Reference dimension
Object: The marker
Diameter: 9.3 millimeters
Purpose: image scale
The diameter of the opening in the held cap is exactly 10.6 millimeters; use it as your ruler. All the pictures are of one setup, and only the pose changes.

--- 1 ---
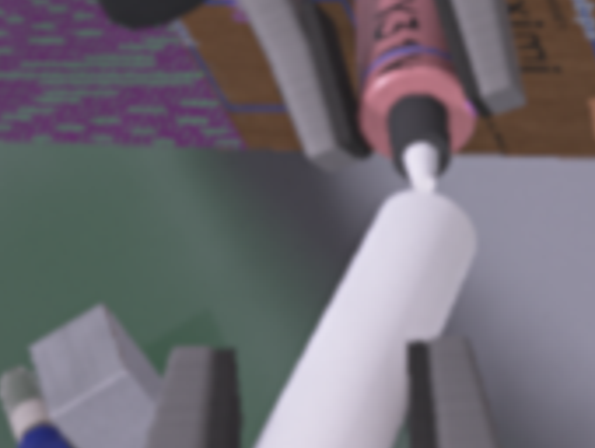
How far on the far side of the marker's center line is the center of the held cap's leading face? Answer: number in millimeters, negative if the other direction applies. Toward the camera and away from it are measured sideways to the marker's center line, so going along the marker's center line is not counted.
-3.1
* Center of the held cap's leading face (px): (428, 230)
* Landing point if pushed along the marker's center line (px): (422, 166)
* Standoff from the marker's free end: 13.8 mm

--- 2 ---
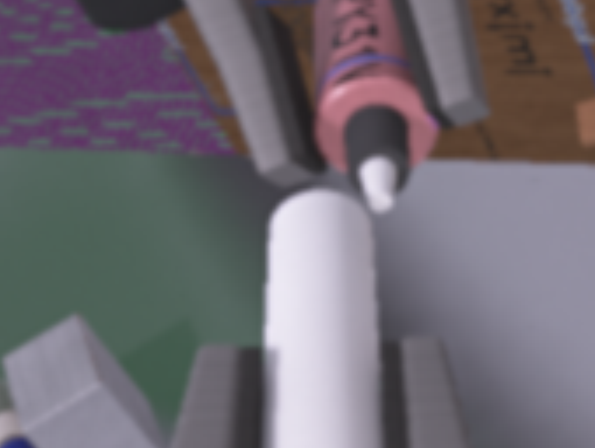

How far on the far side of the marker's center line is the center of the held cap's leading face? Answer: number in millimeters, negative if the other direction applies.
2.4

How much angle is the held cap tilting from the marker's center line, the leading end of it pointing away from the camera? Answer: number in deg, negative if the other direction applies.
0.1
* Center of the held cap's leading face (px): (321, 230)
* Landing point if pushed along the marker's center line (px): (321, 219)
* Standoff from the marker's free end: 2.2 mm

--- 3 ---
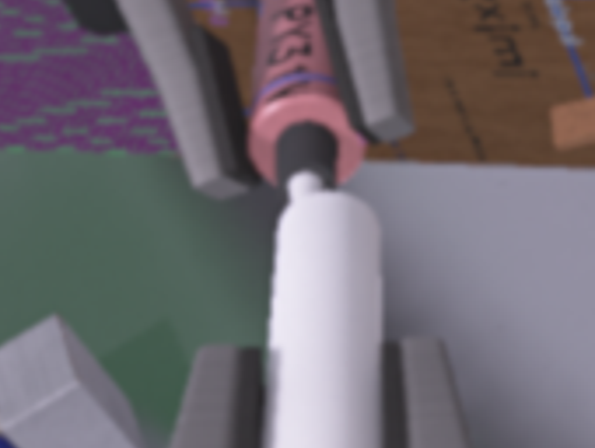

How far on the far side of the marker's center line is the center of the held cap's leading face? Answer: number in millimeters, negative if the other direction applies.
-4.2

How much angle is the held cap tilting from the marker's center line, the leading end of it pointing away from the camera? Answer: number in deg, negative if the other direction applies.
0.6
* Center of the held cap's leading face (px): (329, 231)
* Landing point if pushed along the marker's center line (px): (329, 190)
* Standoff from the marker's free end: 8.6 mm

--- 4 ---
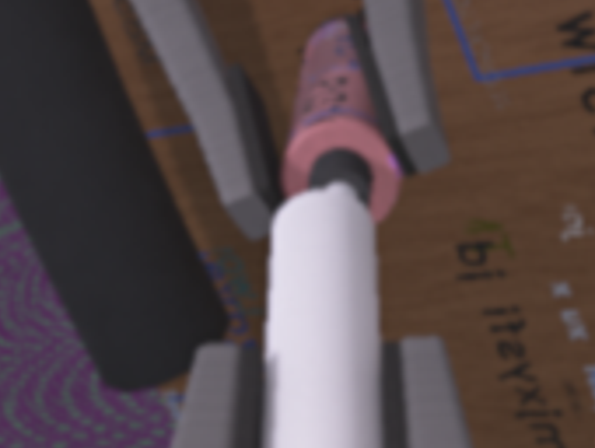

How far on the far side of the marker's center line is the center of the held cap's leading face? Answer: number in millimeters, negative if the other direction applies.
0.2

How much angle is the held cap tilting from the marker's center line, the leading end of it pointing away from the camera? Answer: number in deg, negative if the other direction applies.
-18.6
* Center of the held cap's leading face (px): (323, 229)
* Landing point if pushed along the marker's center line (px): (325, 215)
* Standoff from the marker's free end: 5.7 mm
